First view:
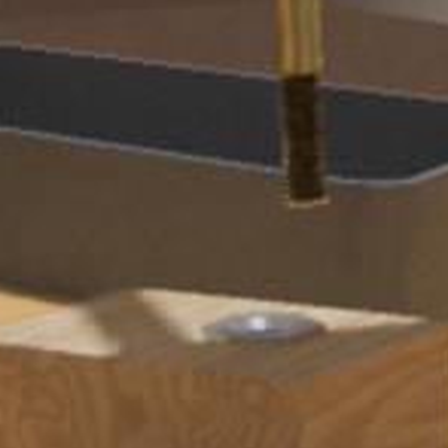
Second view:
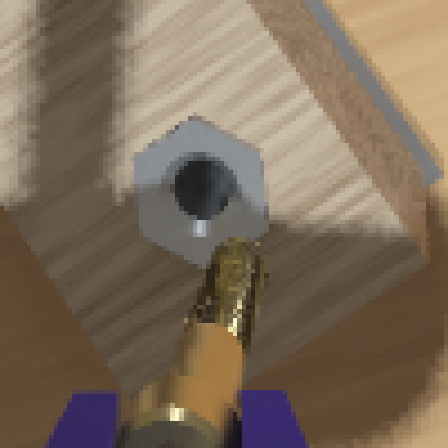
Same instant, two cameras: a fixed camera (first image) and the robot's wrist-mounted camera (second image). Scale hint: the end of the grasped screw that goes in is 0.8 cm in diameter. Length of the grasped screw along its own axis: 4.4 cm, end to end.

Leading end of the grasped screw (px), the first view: (305, 202)
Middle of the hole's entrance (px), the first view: (263, 324)
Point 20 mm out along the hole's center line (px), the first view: (261, 211)
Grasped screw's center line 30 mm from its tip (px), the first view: (296, 25)
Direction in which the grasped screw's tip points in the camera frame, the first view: [0.08, 0.94, 0.32]
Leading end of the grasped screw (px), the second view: (239, 267)
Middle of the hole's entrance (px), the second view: (200, 194)
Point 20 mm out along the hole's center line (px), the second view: (177, 260)
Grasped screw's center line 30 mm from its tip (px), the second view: (198, 396)
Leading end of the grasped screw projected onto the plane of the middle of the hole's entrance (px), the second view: (256, 197)
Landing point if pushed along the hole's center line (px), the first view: (307, 319)
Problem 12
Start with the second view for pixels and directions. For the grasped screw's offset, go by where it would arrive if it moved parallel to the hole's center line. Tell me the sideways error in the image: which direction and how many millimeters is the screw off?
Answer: Right, 8.0 mm
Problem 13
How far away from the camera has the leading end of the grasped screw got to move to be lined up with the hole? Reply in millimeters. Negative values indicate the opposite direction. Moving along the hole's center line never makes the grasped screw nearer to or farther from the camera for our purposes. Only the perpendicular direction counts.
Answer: +2.6
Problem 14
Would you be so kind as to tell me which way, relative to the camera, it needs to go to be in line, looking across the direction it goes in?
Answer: Away from the camera
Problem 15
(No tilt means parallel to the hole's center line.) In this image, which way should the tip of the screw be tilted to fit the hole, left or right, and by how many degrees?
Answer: Left, 2 degrees
